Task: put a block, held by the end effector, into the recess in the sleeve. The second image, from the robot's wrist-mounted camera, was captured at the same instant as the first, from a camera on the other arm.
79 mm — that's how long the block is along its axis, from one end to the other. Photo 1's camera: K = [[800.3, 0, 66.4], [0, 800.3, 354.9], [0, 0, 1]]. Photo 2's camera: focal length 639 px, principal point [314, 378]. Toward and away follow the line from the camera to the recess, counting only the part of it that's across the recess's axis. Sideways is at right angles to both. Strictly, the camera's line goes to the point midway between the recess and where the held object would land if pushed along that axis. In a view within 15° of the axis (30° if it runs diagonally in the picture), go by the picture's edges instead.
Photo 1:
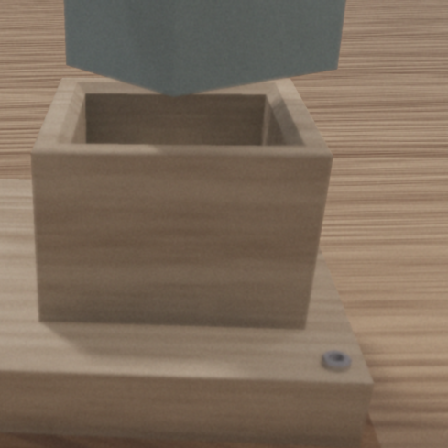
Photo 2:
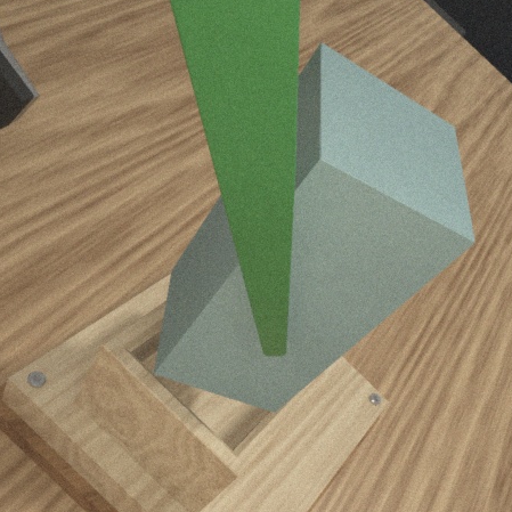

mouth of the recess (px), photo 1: [176, 110]
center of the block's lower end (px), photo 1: [195, 67]
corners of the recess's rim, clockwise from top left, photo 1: [85, 84], [267, 84], [292, 142], [68, 140]
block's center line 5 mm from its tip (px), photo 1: [196, 39]
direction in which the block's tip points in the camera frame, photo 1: [0.04, 0.87, 0.50]
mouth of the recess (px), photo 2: [226, 361]
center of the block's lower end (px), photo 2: [222, 341]
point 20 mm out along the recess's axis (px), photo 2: [255, 325]
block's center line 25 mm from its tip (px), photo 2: [264, 292]
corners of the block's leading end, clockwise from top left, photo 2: [171, 270], [279, 313], [274, 413], [153, 374]
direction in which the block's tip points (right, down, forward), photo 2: [-0.54, 0.46, 0.71]
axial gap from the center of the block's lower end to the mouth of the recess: 9.1 mm
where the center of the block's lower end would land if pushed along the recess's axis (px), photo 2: [210, 357]
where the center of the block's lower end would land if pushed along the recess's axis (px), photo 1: [192, 116]
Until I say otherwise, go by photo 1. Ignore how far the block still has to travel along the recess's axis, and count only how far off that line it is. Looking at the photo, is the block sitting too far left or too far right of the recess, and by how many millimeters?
Too far right, 3.2 mm
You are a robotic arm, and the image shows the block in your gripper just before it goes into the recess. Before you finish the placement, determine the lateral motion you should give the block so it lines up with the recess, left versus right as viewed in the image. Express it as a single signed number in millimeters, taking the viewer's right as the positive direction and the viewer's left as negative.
-3.2 mm
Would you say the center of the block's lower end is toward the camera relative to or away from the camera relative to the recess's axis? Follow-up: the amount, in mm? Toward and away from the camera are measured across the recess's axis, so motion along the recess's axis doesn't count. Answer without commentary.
4.0 mm toward
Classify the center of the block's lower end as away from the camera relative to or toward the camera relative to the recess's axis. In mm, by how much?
4.0 mm toward
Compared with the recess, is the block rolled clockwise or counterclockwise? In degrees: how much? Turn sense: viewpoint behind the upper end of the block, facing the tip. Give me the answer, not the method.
34° counterclockwise
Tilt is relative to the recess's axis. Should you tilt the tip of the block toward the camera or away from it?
away
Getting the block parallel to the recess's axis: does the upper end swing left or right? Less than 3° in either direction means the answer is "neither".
neither
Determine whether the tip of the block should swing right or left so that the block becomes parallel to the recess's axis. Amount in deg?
1° left
